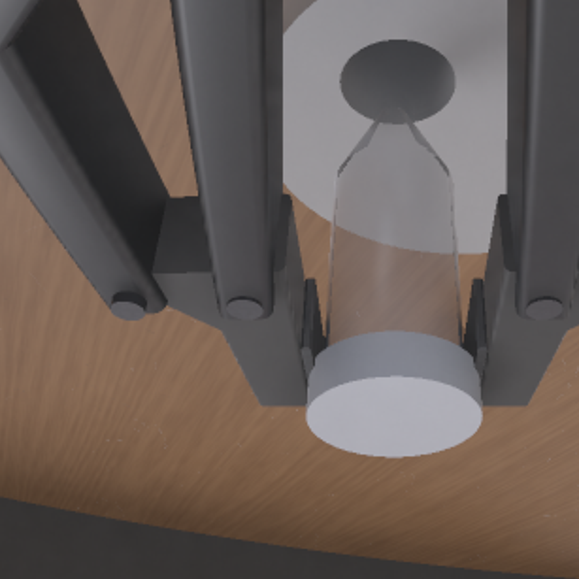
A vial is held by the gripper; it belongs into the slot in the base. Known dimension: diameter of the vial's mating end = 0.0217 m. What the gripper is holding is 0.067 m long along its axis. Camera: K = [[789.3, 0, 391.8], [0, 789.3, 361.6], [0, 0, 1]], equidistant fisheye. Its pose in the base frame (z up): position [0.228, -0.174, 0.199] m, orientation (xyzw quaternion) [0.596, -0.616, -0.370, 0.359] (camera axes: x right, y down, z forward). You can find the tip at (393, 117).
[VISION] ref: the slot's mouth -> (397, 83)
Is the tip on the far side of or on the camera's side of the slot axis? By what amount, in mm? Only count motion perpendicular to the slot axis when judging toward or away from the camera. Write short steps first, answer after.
Tip at (393, 117), slot at (397, 83)
Gap along the axis ≈ 9.2 mm
Pushed straight in, it lands at (393, 86)
Its miss has a component of 2.4 px away from the camera
Scale that way ≈ 3.56 px/mm
Offset = 2.4 / 3.56 = 0.7 mm
So: 0.7 mm to the far side

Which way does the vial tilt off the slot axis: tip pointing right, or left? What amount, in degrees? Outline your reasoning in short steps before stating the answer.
Tip at (393, 117)
50 mm back along its center line: (393, 326)
If it were straight, that would be at (393, 335)
The difference has a component of 0.6 px right
At about 6.25 px/mm, that's 0.6 / 6.25 = 0.1 mm
Its back end leans asin(0.1 / 50) = 0° that way
So: 0°

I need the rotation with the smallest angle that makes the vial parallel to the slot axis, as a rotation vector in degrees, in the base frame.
[0, -3, 0]

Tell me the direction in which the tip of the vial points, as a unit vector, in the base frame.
[-0.06, 0.00, -1.00]

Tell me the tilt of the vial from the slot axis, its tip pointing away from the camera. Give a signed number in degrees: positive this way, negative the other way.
3

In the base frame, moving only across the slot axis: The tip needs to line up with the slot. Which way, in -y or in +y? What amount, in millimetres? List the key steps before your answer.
Move right ≈ 1.0 mm, along [-0.03, -1.00, 0.00]
Move away from the camera ≈ -0.7 mm, along [-1.00, 0.03, 0.00]
y: 1.0 × -1.0 + -0.7 × 0.03 = -1.0 mm
So: 1.0 mm -y

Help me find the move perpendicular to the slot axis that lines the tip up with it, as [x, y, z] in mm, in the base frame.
[0.7, -1.0, 0.0]

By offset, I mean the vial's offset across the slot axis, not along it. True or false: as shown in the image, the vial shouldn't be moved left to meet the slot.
True

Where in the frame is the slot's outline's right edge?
(455, 84)

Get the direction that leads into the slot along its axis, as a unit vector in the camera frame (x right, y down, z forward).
[0.00, -0.88, 0.47]

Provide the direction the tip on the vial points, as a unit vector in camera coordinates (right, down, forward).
[0.00, -0.85, 0.52]
